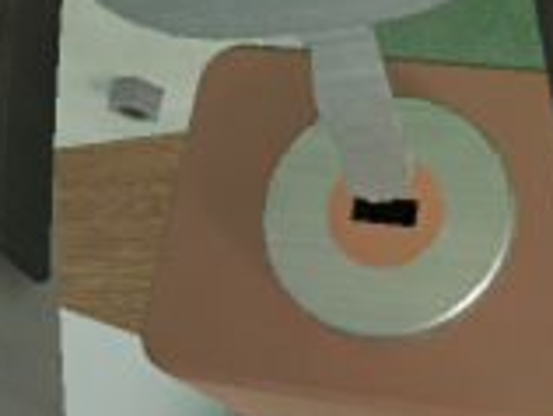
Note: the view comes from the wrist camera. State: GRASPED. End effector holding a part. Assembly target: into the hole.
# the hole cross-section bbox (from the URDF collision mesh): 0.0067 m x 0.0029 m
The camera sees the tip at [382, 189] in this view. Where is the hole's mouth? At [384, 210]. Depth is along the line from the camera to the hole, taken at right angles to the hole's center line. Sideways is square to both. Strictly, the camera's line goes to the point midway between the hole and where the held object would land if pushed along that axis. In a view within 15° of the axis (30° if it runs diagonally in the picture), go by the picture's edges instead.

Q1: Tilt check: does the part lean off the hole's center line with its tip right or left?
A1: Left
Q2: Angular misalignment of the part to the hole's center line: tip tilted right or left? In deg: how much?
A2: Left, 5°
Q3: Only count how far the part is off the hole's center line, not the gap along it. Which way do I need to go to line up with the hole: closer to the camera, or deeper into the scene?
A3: Deeper into the scene.
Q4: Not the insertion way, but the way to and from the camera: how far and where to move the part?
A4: 3.6 mm farther from the camera
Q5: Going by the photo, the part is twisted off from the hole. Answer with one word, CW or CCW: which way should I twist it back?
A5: CW
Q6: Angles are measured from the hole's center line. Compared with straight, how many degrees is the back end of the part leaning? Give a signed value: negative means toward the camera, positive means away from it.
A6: +3°
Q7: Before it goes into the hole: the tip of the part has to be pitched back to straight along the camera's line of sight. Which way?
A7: Away from the lens
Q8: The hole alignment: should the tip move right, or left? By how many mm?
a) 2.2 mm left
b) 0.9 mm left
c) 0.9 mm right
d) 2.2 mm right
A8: b
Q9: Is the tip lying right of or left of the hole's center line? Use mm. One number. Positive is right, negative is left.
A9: 0.9
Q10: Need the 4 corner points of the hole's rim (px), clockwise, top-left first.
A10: [355, 193], [419, 200], [415, 228], [350, 220]
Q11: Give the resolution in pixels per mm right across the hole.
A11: 9.9
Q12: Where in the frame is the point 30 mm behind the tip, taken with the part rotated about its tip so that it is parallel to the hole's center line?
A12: [301, 52]
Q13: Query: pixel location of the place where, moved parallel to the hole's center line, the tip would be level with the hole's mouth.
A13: [409, 234]
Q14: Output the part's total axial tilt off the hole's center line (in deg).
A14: 5°
